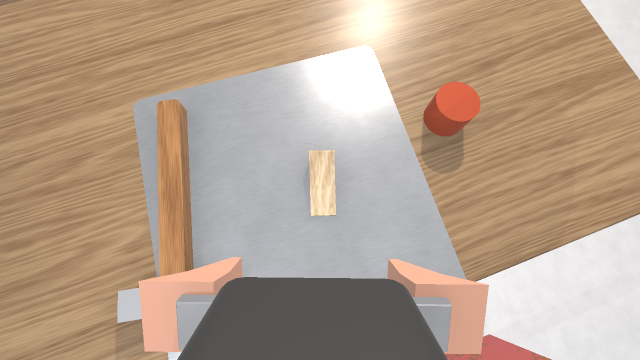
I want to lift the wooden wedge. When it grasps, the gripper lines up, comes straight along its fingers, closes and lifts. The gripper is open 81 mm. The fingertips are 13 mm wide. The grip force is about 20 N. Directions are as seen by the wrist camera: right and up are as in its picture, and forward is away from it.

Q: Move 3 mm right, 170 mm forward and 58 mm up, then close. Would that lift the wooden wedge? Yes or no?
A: Yes

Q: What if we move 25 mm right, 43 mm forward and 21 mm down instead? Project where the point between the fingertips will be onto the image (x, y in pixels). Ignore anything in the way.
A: (351, 281)

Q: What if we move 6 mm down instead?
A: (315, 279)

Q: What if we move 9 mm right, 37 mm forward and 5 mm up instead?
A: (329, 244)

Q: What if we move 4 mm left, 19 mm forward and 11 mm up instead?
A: (309, 241)
